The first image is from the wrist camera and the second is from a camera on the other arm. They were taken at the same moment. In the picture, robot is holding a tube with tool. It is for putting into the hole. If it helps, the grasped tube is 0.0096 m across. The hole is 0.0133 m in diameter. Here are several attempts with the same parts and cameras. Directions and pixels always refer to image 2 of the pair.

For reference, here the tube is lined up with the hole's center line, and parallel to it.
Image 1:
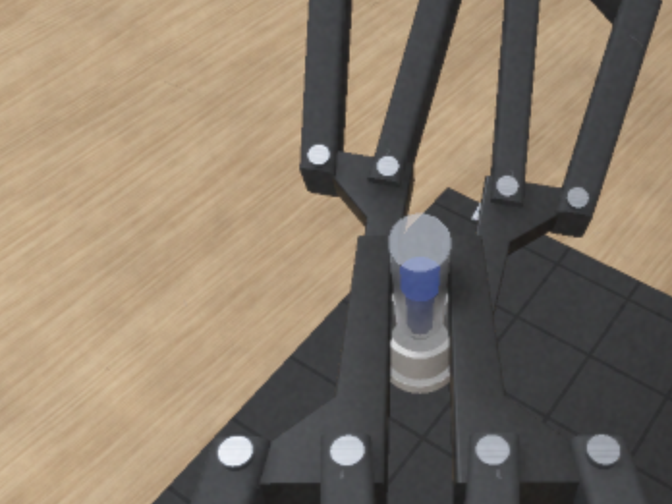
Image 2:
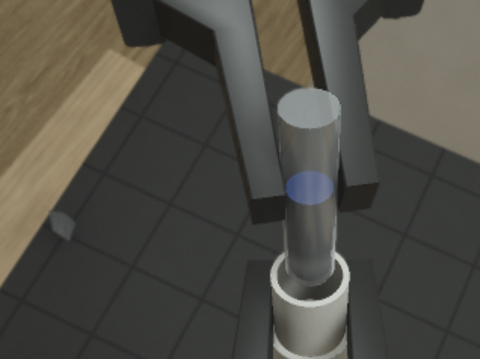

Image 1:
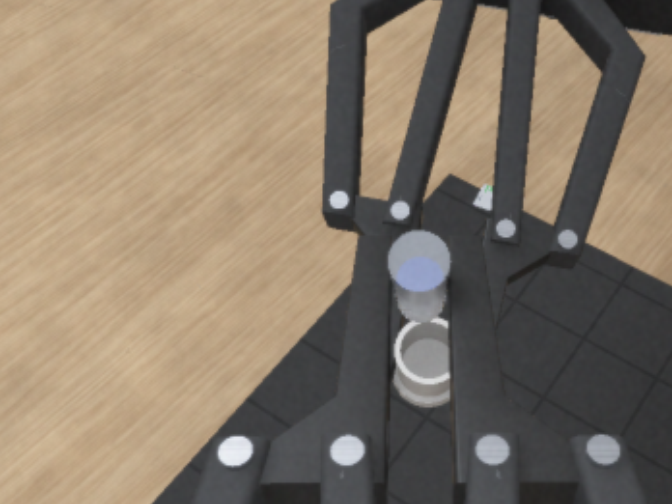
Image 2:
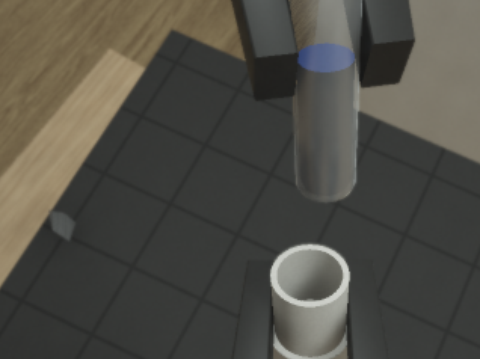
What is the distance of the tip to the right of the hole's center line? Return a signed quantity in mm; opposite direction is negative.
2.7
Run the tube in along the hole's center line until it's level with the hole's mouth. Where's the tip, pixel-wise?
(323, 289)

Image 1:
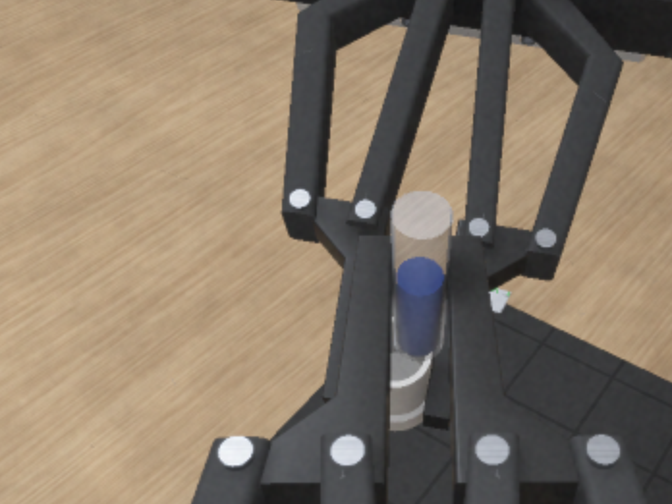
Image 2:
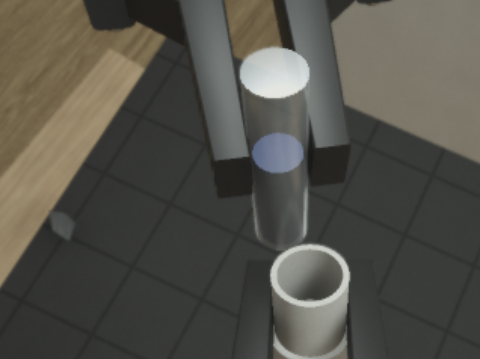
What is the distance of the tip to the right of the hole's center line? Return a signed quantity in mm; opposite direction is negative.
-5.3
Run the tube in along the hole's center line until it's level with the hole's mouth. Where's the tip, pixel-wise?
(283, 268)

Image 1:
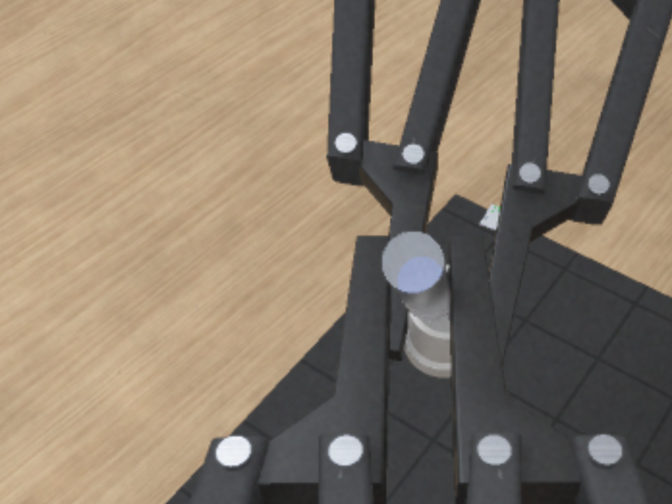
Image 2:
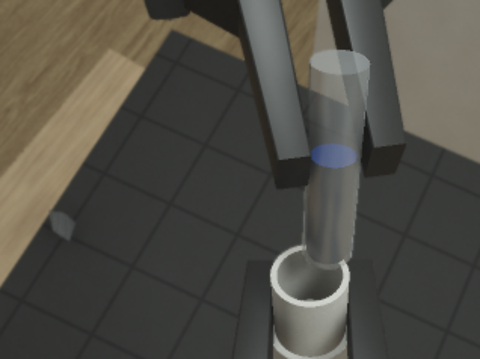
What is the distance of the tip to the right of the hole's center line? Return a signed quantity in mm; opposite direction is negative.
3.3
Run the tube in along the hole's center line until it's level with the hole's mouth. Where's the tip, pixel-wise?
(326, 269)
